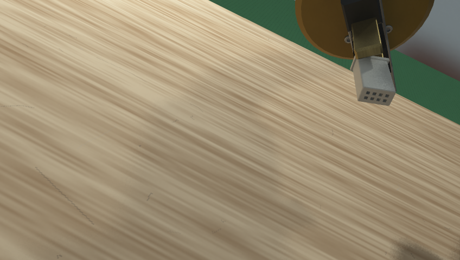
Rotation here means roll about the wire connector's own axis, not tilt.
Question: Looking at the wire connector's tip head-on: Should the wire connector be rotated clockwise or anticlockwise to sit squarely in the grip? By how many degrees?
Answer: 28.2 degrees anticlockwise
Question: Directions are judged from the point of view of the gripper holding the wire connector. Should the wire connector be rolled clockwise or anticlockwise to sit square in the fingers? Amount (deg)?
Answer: 28.2 degrees clockwise
